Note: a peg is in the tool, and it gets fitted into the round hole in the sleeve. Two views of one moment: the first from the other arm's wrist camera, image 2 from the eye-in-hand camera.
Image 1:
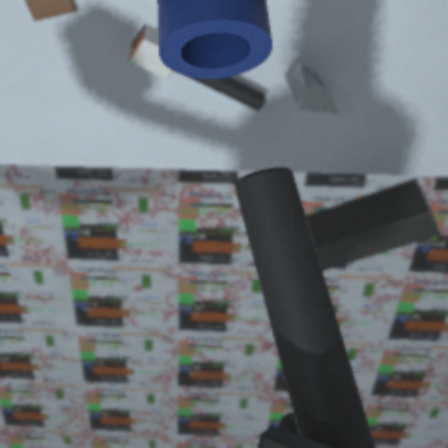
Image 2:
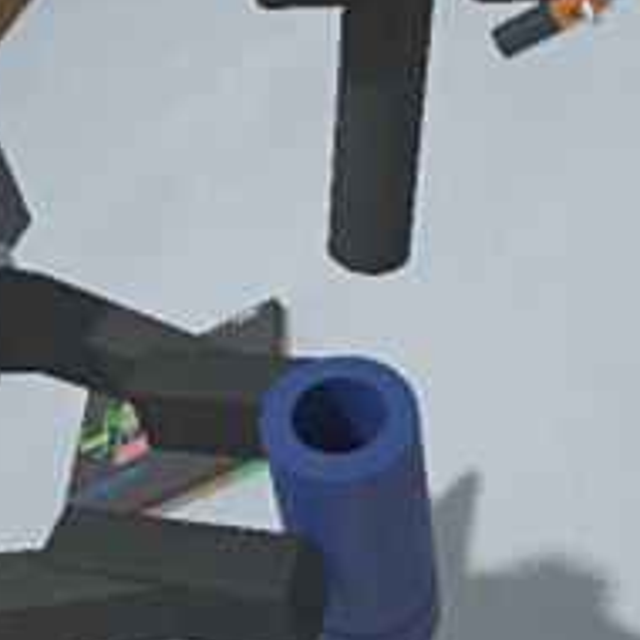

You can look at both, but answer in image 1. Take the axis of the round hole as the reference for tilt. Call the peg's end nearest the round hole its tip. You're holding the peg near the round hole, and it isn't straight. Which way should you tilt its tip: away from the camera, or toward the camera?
away
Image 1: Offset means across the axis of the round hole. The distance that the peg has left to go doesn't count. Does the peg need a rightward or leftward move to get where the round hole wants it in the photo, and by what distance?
Leftward, 6 mm
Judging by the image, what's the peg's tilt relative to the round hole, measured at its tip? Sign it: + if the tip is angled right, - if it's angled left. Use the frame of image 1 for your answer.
-9°
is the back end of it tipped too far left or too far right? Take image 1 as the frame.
right
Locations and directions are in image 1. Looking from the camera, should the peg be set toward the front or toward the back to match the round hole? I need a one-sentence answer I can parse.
It should be set toward the front.
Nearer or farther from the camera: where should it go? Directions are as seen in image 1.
nearer
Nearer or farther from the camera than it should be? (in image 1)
farther
